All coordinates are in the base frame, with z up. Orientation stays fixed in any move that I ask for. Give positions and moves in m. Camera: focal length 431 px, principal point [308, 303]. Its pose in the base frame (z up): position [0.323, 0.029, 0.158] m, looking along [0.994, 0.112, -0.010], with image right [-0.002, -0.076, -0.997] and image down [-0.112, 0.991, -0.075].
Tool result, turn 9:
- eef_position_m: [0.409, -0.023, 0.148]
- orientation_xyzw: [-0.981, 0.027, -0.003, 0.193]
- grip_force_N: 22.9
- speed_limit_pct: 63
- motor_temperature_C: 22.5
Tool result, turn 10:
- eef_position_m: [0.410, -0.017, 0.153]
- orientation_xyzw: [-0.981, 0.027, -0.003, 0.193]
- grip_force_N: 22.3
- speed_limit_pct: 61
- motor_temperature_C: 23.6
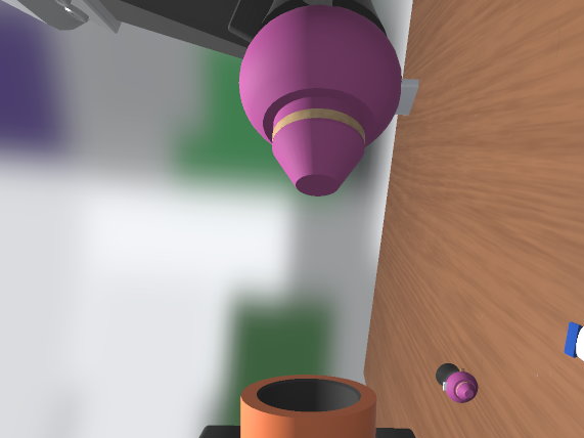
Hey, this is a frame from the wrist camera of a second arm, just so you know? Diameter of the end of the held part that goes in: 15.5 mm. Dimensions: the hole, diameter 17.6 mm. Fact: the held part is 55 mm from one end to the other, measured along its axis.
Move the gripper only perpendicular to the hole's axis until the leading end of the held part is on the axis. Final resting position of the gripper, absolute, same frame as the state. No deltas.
[0.412, -0.017, 0.154]
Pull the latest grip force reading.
22.3 N
